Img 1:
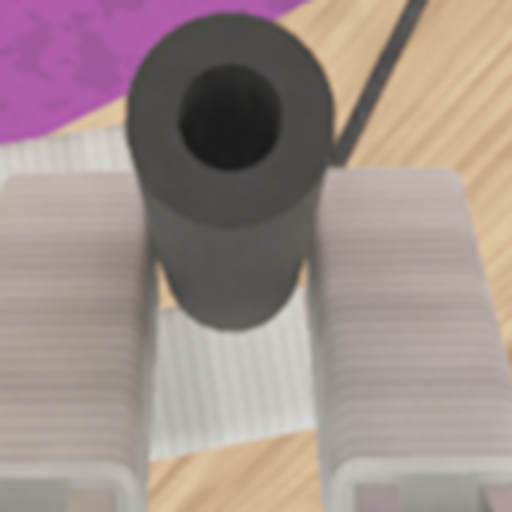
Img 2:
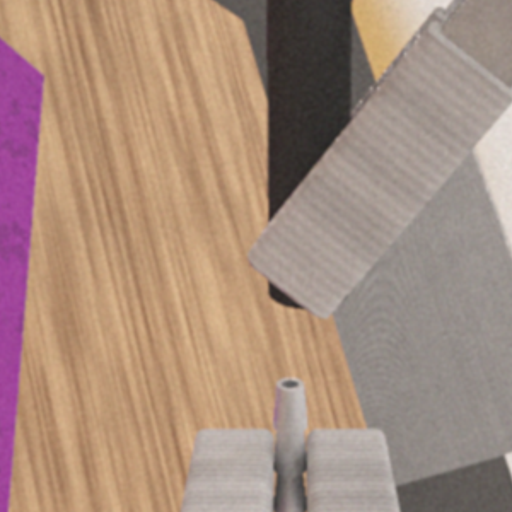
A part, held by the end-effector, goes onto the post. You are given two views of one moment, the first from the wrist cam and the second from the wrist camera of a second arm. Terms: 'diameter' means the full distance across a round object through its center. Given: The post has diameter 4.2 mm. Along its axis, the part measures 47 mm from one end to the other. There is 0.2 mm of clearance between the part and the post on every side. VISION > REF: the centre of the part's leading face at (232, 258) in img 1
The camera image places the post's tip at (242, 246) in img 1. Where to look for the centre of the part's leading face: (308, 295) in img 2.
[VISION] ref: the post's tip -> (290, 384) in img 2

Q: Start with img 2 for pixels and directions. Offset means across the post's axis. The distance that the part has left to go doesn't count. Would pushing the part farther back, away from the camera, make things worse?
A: No

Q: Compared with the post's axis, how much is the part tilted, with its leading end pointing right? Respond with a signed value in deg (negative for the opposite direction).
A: 0.0

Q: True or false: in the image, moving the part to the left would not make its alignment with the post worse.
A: True

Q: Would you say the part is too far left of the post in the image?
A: No
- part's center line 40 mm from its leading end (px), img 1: (230, 148)
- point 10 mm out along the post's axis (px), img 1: (242, 226)
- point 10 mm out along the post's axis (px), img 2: (290, 305)
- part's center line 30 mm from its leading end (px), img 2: (309, 33)
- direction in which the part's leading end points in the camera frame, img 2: [0.00, 0.97, 0.25]
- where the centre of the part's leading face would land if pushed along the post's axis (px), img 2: (307, 388)
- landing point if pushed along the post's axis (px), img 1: (232, 279)

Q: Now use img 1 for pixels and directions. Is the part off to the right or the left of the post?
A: It's off to the left.

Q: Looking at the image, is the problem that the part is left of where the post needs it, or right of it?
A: It's left of it.

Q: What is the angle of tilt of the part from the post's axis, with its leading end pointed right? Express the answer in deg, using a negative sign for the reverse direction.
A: 0.0

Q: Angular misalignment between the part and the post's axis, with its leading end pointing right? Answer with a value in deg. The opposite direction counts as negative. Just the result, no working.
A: 0.0
